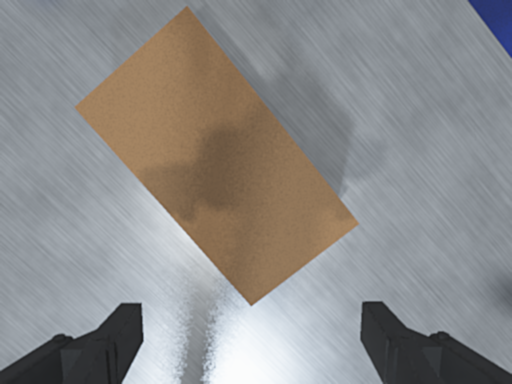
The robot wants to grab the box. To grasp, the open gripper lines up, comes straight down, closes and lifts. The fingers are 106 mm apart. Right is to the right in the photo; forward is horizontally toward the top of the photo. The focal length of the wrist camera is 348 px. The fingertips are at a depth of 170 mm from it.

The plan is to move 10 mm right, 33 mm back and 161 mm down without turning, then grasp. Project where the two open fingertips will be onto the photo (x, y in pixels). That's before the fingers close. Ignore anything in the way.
[207, 263] and [317, 262]

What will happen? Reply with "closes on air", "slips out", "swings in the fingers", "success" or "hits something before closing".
slips out

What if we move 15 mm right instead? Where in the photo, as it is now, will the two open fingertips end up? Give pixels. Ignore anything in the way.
[174, 321] and [390, 320]

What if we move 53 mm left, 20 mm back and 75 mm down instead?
[101, 291] and [251, 290]

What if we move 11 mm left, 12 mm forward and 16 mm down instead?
[129, 285] and [331, 284]

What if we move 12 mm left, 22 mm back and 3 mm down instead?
[122, 357] and [332, 356]

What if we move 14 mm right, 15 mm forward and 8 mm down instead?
[174, 285] and [384, 284]

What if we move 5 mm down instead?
[146, 316] and [357, 315]
